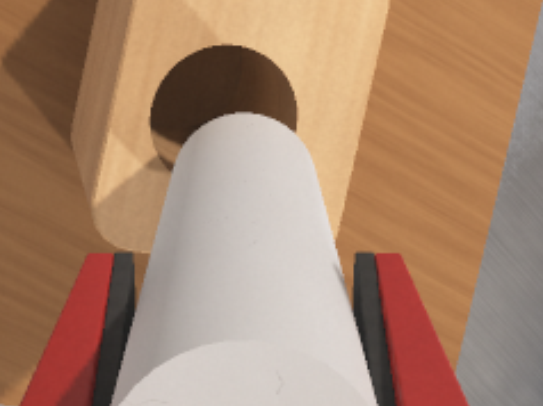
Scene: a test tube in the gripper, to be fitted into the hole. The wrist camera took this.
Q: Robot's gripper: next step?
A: Tilt the test tube's tail end 12° to the right and 3° toward the bottom of the picture, pivoting on its tip. Shift the test tube 1 mm to the left and 7 mm toward the top of the picture. Then guide it straight in.
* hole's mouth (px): [224, 118]
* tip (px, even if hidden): [244, 183]
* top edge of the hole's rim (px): [224, 44]
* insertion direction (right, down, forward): [-0.20, -0.12, 0.97]
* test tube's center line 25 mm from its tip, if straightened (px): [285, 240]
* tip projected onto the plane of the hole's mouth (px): [232, 167]
